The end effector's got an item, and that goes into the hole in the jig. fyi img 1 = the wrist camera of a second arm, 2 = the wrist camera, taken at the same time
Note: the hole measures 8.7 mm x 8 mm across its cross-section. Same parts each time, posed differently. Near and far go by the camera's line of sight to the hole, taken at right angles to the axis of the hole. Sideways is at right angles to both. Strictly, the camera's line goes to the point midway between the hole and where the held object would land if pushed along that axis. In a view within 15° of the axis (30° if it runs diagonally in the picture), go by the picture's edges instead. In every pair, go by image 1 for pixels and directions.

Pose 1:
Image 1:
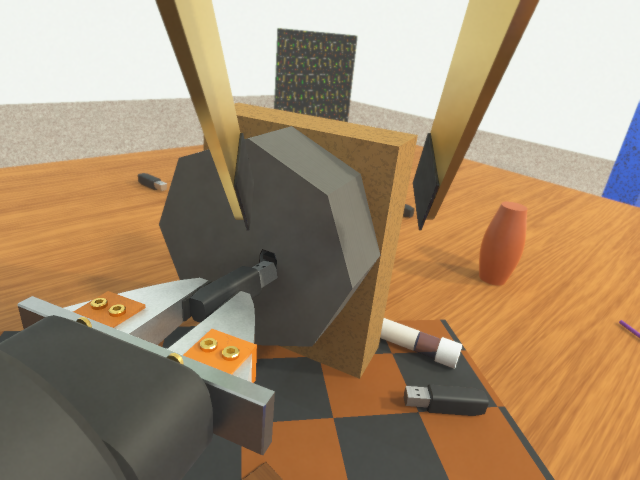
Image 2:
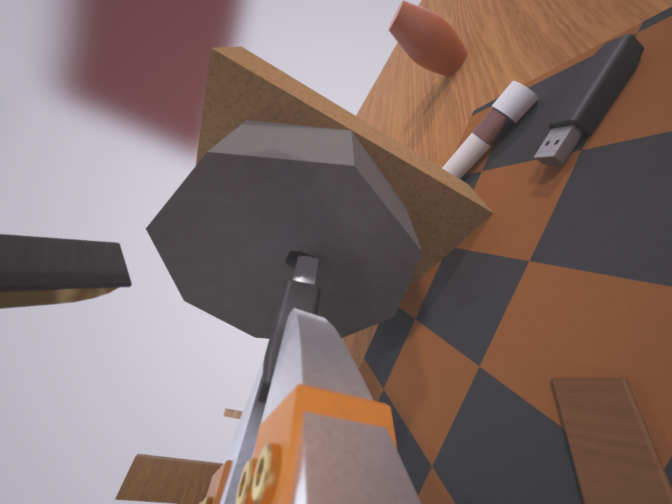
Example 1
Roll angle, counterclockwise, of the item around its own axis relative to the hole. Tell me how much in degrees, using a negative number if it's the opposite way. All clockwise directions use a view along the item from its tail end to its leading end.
+12
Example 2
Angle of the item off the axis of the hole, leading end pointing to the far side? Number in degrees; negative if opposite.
-5
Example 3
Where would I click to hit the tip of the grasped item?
[270, 268]
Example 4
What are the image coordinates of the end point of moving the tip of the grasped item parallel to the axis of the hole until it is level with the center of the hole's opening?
[272, 266]

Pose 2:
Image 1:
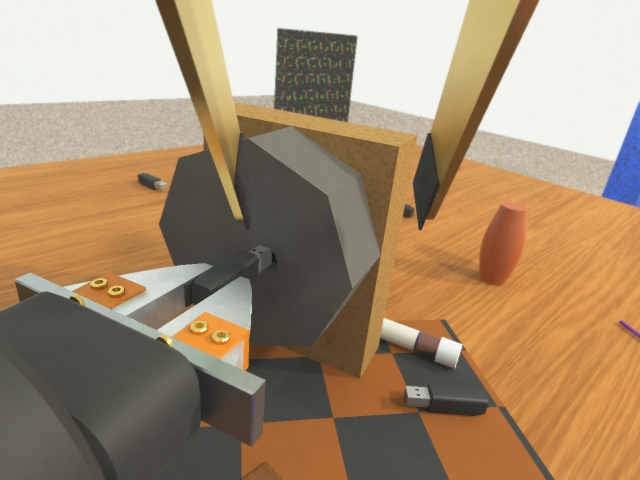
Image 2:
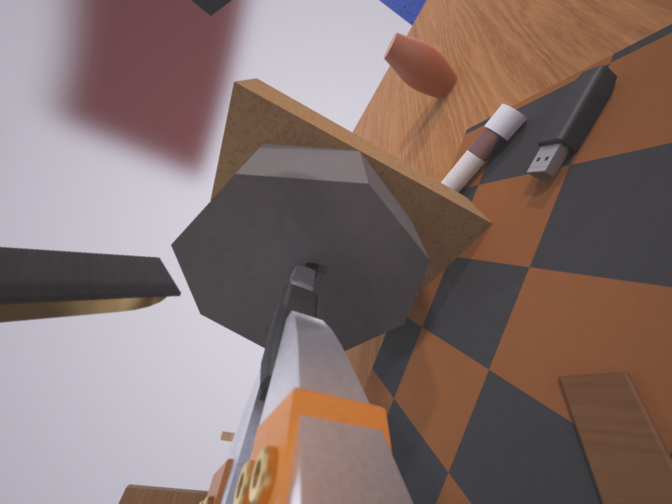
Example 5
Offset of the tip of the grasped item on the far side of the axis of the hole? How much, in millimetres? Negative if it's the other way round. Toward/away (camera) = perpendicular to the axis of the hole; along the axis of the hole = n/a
-3
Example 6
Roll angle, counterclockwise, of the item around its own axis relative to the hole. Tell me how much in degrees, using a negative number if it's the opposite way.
-1
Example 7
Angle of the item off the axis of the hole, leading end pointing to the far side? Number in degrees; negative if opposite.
+1
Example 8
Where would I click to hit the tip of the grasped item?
[264, 253]
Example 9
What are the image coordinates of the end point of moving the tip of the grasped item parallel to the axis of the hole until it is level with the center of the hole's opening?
[268, 251]

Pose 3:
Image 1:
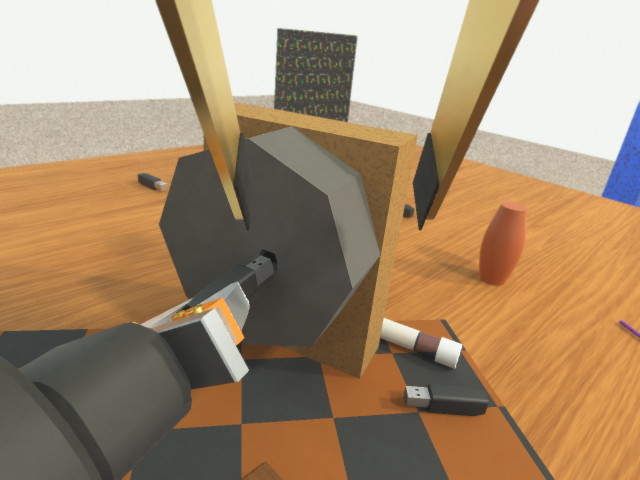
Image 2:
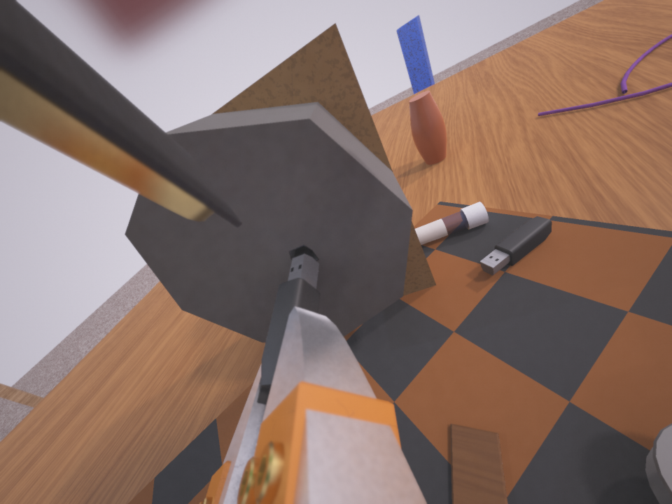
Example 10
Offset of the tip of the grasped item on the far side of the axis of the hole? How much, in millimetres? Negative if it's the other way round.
+1
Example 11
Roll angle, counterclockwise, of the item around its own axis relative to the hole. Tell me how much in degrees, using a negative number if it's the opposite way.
+4
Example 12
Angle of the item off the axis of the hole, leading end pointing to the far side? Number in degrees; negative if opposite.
-12
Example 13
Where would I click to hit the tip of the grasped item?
[266, 263]
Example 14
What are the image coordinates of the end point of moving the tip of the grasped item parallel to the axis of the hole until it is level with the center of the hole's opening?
[268, 262]

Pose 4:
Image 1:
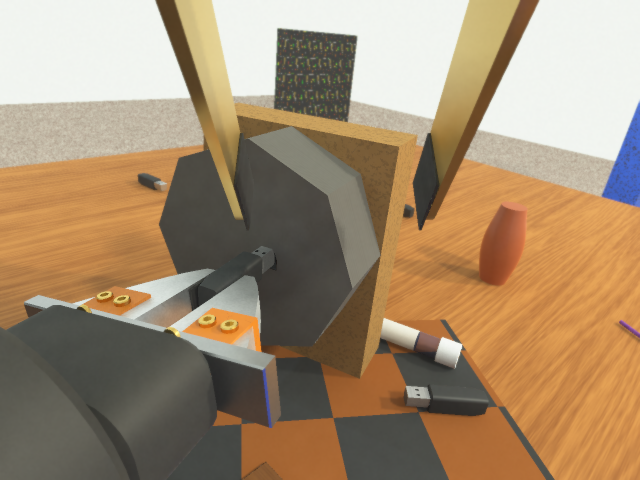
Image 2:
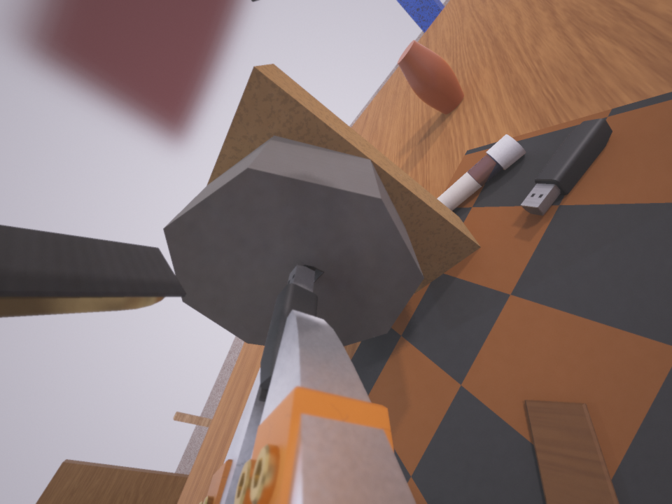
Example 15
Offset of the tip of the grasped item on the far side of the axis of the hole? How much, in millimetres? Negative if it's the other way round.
-3
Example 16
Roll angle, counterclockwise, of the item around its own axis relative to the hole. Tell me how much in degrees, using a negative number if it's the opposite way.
0
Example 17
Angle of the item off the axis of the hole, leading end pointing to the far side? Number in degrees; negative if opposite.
+1
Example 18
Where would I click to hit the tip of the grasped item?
[266, 254]
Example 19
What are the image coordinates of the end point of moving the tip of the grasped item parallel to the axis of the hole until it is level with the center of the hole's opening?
[269, 252]
